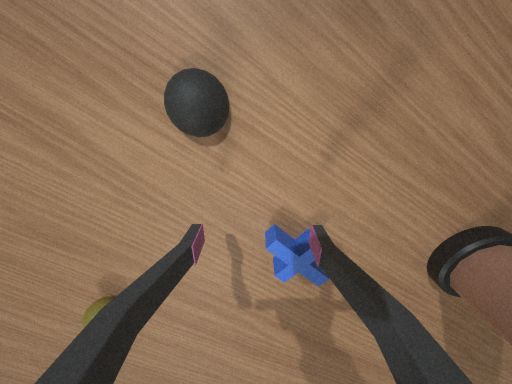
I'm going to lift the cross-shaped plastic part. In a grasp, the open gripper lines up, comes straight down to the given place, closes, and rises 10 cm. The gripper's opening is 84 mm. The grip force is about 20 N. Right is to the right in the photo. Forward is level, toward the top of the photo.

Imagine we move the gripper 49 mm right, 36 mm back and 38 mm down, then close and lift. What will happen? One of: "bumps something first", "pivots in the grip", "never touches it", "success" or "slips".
success

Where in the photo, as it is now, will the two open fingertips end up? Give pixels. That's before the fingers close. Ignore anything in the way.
[263, 238] and [343, 239]
